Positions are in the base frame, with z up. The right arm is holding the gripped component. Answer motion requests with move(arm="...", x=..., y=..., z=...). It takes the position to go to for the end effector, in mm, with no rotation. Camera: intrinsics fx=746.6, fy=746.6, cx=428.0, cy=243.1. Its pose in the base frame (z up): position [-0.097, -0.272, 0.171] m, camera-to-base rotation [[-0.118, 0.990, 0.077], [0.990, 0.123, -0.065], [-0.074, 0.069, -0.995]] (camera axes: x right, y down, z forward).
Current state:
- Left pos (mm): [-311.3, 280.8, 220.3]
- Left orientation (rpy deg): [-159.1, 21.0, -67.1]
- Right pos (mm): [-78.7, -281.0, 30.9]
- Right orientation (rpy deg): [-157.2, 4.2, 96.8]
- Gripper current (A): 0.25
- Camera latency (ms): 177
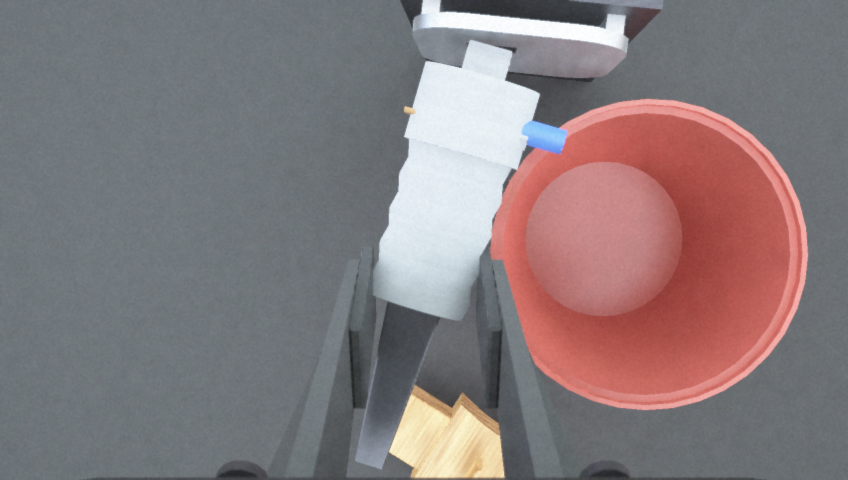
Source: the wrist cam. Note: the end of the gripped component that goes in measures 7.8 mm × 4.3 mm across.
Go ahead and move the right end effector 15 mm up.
move(arm="right", x=-78.7, y=-281.0, z=45.9)
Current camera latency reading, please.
177 ms
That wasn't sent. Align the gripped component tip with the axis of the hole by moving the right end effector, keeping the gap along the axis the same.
move(arm="right", x=-78.7, y=-281.1, z=23.9)
